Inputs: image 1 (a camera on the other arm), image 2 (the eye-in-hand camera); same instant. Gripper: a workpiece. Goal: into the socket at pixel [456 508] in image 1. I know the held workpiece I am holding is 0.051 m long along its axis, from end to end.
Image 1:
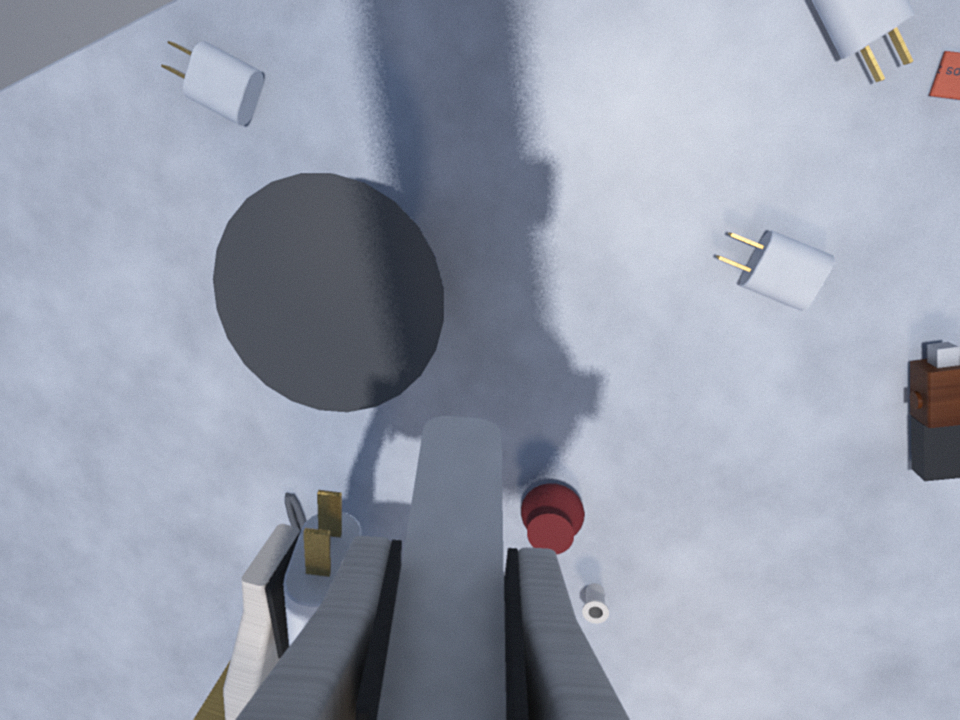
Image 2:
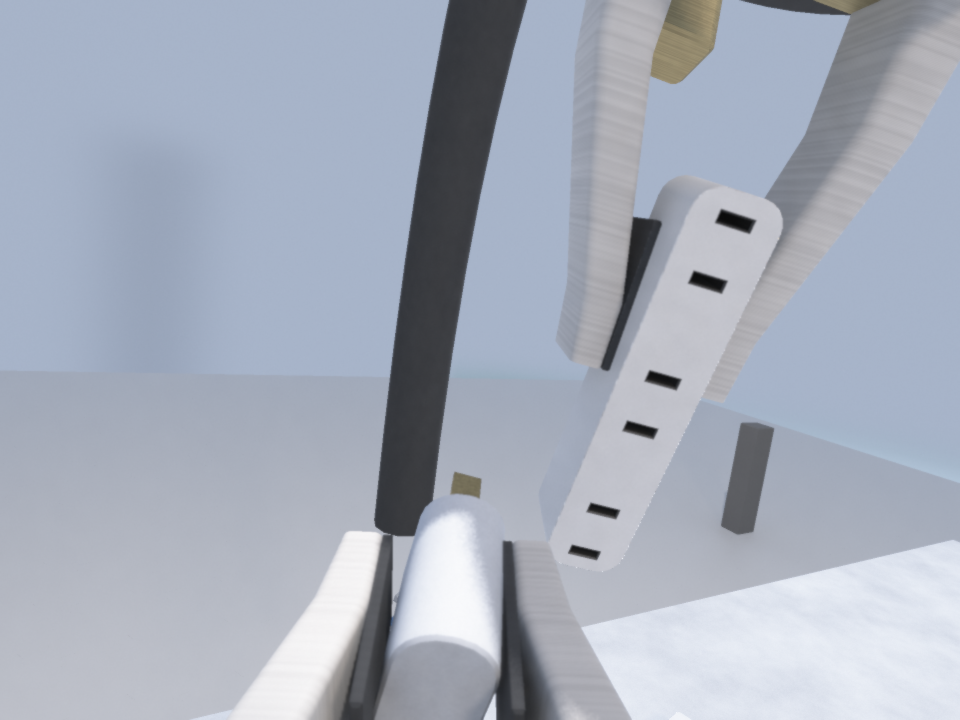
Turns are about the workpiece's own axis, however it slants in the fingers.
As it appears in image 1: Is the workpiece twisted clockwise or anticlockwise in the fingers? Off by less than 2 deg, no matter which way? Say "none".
anticlockwise
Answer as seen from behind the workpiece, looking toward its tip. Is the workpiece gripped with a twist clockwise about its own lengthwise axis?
yes
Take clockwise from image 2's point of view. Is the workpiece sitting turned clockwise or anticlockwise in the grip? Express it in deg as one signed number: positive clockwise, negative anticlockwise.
+11.6
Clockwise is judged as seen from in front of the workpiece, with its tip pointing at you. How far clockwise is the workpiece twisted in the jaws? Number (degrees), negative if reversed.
-11.6
